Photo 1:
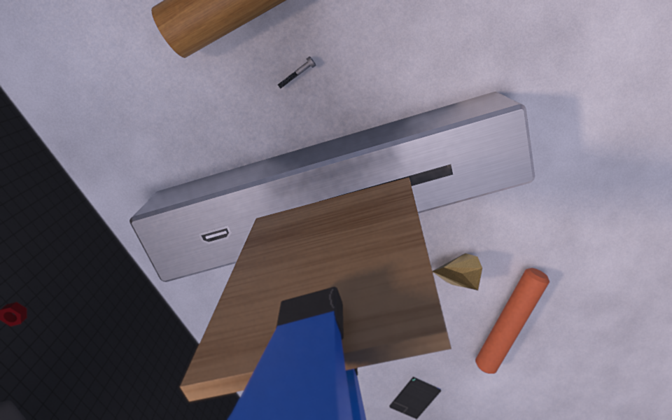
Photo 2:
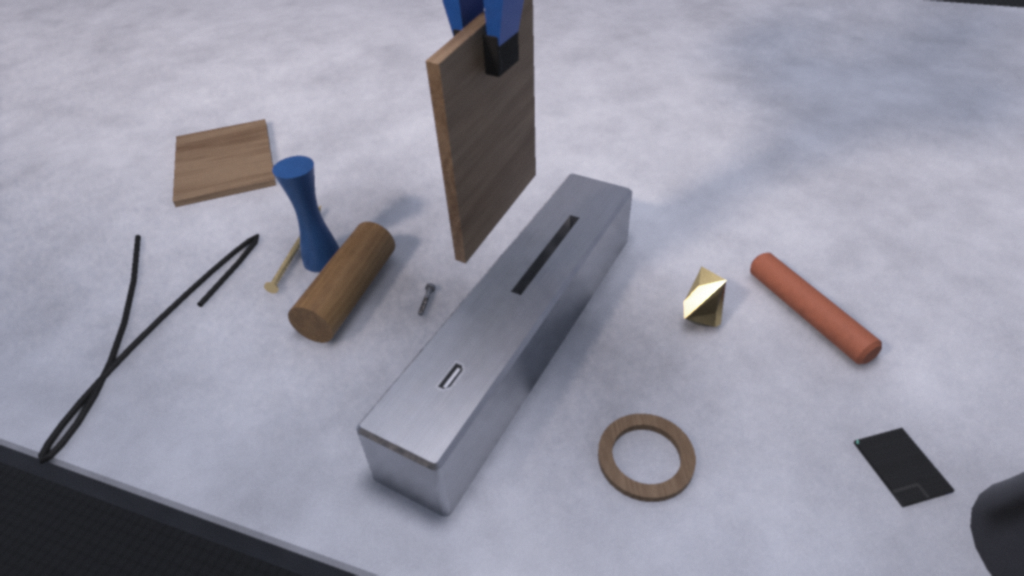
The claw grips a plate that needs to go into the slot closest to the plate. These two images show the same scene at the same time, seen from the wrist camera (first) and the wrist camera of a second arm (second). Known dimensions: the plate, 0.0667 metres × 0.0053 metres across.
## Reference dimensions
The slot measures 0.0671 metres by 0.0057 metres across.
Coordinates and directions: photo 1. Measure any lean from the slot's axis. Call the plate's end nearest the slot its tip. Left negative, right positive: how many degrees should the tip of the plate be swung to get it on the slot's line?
-3°

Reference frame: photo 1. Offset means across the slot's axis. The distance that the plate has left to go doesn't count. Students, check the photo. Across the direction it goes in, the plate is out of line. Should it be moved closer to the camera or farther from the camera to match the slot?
Farther

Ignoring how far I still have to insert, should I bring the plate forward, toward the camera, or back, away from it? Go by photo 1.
I should bring it back.

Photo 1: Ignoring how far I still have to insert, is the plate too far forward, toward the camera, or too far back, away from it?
It's too far forward.

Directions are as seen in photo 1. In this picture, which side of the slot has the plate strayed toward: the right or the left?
It has strayed toward the left.

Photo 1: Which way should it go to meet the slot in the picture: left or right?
Right

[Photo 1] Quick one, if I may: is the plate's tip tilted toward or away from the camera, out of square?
Toward
